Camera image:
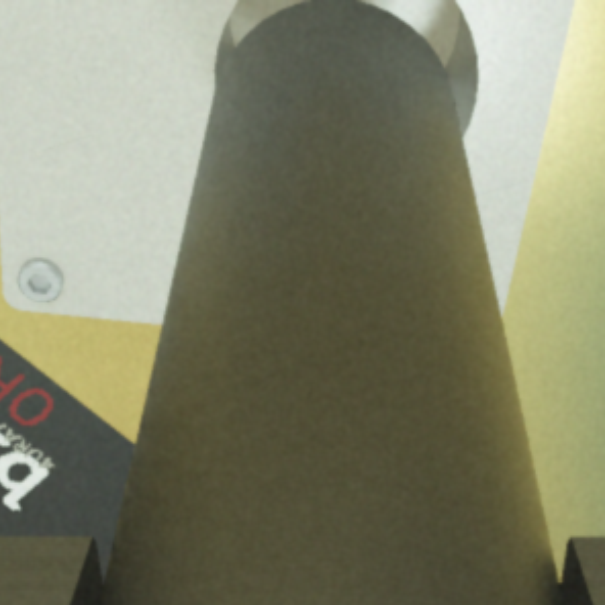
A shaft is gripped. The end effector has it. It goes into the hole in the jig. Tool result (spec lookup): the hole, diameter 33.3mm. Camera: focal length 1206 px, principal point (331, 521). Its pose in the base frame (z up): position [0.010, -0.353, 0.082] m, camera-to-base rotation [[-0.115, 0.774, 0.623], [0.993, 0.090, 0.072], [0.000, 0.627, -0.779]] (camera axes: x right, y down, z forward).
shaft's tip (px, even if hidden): (333, 120)
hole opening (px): (346, 85)
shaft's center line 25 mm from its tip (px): (333, 209)
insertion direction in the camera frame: [0.00, -0.63, 0.78]
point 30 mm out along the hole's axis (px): (349, 183)
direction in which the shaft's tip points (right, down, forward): [0.00, -0.63, 0.78]
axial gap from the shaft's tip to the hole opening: 11 mm
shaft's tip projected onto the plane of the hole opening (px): (333, 88)

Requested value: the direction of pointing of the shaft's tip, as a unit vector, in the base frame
[0.00, 0.00, -1.00]

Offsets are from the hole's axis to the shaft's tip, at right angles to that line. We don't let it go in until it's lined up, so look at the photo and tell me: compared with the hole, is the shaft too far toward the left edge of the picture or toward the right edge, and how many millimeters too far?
Toward the left edge, 2 mm

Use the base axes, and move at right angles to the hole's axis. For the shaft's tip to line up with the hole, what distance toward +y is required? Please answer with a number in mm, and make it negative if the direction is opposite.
2

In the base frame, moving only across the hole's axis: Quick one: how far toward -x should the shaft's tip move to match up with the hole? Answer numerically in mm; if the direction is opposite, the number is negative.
1
